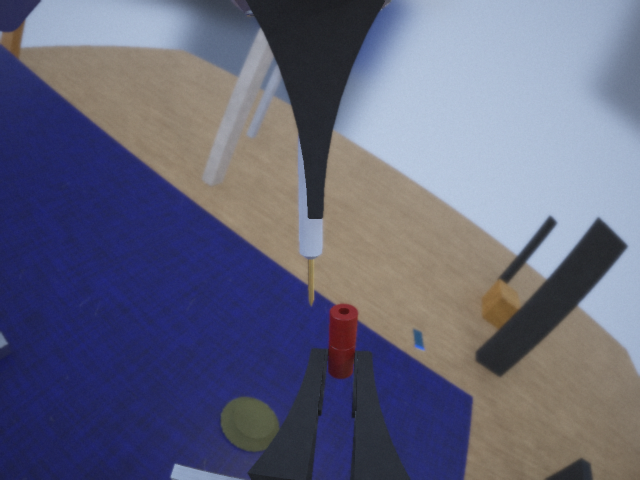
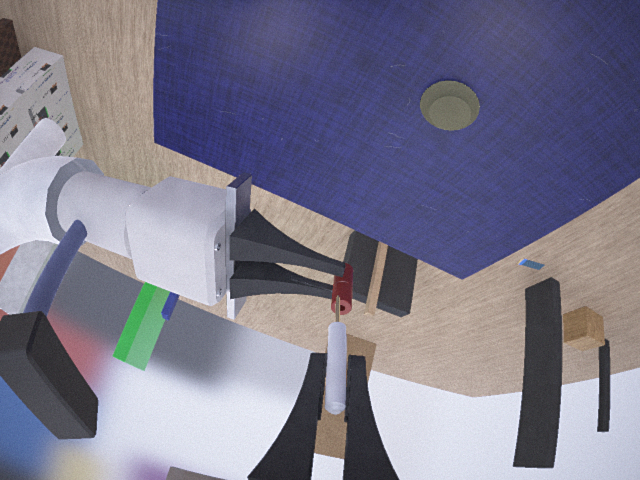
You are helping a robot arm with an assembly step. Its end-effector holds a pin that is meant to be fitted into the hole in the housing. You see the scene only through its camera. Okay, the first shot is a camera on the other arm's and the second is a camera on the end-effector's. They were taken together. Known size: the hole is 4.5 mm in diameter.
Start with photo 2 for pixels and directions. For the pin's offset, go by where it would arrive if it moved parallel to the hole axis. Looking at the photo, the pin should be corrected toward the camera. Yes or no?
No
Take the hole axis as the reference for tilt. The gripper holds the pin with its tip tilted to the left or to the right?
The tip is tilted to the left.
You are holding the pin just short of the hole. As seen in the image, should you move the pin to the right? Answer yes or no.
Yes
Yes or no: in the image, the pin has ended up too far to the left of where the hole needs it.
Yes
